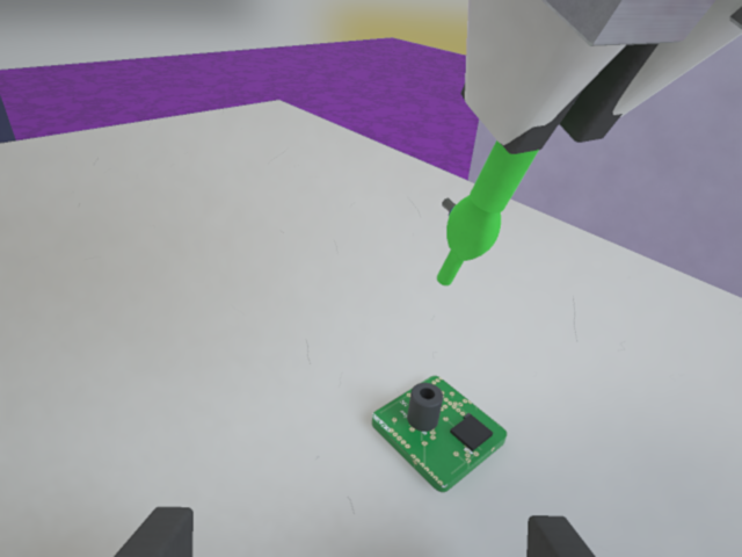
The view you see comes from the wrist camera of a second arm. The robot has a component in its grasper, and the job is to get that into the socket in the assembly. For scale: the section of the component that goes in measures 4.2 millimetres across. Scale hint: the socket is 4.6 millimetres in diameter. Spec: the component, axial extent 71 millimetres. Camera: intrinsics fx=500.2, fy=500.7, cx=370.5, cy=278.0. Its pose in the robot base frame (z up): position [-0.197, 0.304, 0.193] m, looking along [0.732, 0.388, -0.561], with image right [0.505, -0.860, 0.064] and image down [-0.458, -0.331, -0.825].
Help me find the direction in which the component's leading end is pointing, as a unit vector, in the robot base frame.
[0.09, 0.28, -0.96]
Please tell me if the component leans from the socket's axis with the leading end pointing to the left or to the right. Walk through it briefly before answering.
Leading end at (443, 280)
30 mm back along its center line: (494, 187)
If it were straight, that would be at (463, 167)
The difference has a component of 33.3 px to the right
At about 4.72 px/mm, that's 33.3 / 4.72 = 7.1 mm
Its tail end leans asin(7.1 / 30) = 14° that way, so its leading end points to the left
So: left
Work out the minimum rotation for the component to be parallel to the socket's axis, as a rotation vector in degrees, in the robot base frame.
[-16, 5, 0]
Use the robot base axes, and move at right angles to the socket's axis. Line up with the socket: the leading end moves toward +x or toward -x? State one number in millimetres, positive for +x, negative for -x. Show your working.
Move to the right ≈ 1.0 mm, along [0.30, -0.95, 0.00]
Move further from the camera ≈ 0.9 mm, along [0.95, 0.30, 0.00]
x: 1.0 × 0.3 + 0.9 × 0.95 = 1.2 mm
So: 1.2
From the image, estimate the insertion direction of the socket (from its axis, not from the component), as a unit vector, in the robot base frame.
[0.00, 0.00, -1.00]
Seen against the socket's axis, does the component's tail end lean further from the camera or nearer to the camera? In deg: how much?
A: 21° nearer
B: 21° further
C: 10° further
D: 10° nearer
D
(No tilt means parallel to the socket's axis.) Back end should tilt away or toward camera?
away
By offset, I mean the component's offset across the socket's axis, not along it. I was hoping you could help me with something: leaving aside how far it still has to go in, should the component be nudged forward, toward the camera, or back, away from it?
back
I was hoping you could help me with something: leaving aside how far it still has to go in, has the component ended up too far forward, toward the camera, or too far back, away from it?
forward
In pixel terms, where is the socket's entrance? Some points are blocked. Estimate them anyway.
(427, 393)
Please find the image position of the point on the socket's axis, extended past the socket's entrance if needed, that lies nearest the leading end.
(448, 278)
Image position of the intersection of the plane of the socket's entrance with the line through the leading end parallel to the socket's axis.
(423, 394)
